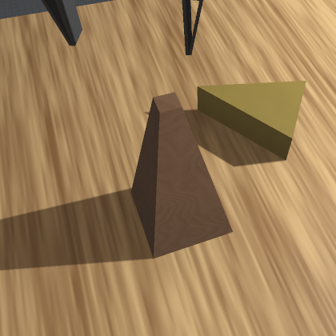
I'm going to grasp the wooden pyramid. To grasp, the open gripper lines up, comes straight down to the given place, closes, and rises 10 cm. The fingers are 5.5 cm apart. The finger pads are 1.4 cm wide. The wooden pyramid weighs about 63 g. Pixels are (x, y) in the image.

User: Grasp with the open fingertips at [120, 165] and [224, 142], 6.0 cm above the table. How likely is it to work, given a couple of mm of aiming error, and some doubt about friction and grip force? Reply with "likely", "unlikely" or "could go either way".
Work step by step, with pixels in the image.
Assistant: Way in: clear.
The fingers overlap it by 3.1 cm from their tips.
Width at the pads: 2.5 cm
Once gripped, the pads press on it about 15° from head-on.
Weight: about 63 g
Center of mass: [177, 186], 0.3 cm horizontally from the middle of where it's gripped
The pads can hold that.
Answer: likely
